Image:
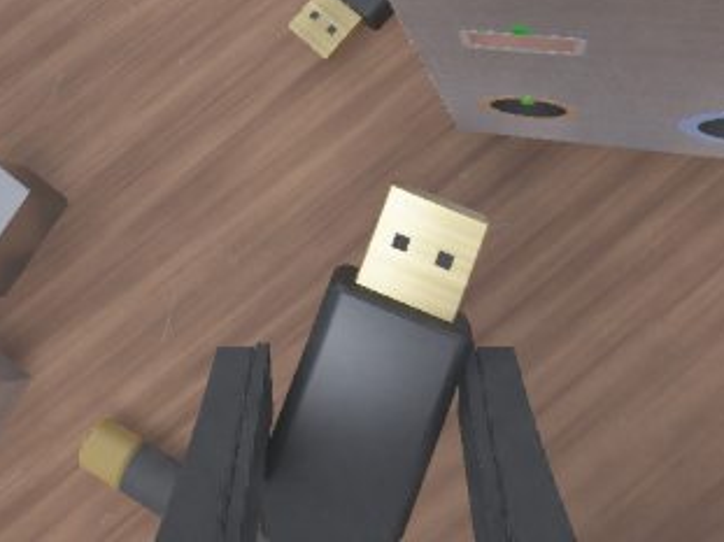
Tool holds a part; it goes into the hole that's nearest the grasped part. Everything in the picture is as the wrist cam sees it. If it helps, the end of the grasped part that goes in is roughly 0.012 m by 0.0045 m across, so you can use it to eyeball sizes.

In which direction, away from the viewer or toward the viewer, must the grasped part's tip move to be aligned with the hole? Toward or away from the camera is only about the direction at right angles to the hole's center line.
Toward

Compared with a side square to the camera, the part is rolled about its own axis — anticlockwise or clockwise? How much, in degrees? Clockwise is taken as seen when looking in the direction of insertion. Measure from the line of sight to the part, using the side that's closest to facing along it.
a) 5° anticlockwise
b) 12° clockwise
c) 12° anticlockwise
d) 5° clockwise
d

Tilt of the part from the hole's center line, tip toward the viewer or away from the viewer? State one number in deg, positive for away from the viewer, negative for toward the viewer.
-14

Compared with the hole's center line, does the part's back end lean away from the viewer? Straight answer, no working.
Yes

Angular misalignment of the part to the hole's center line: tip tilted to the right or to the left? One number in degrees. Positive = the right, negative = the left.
+15

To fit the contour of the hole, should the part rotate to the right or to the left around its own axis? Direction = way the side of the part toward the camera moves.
Left

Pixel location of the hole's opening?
(521, 43)

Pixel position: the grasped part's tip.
(439, 200)

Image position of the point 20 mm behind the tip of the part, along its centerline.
(378, 364)

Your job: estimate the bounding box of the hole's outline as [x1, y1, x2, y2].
[467, 32, 576, 53]

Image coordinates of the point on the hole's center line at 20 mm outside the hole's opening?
(507, 218)

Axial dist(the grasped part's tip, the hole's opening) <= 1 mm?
No

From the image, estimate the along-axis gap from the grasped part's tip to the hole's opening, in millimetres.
19

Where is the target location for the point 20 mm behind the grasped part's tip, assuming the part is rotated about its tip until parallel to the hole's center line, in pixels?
(418, 390)

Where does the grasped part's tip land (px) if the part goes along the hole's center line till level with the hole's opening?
(456, 47)

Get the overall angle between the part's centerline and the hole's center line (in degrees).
20
